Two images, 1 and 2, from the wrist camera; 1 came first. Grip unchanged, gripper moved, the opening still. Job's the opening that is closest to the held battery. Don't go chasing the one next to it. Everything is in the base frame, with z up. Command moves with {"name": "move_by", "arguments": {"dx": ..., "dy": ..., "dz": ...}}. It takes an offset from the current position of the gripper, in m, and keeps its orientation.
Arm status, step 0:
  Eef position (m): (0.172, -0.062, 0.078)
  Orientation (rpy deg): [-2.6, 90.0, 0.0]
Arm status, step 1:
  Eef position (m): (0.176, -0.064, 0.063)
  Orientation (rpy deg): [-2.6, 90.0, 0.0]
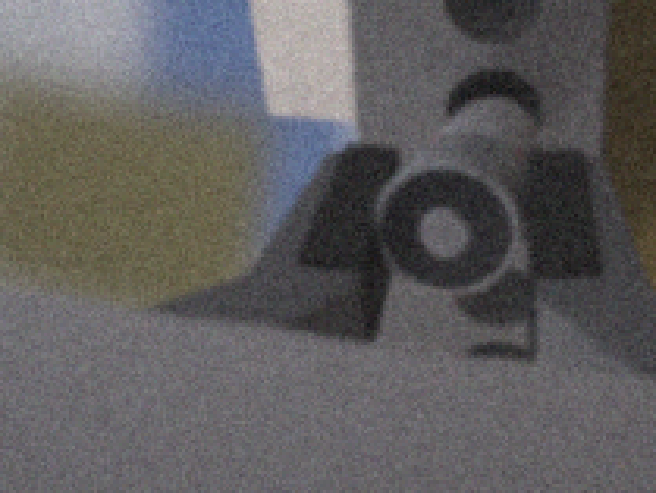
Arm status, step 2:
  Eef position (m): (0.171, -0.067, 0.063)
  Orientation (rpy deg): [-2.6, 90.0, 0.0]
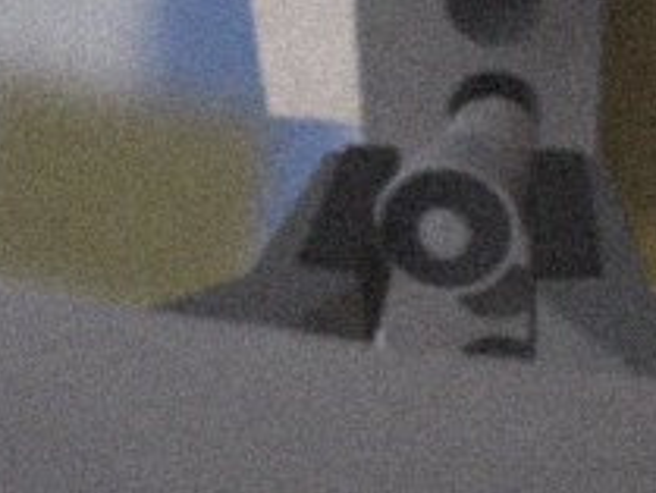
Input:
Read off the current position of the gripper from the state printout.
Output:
(0.171, -0.067, 0.063)
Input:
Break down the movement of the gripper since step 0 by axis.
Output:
(-0.001, -0.005, -0.015)
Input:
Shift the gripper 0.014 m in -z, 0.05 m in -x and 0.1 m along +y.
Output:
{"name": "move_by", "arguments": {"dx": -0.050, "dy": 0.100, "dz": -0.014}}
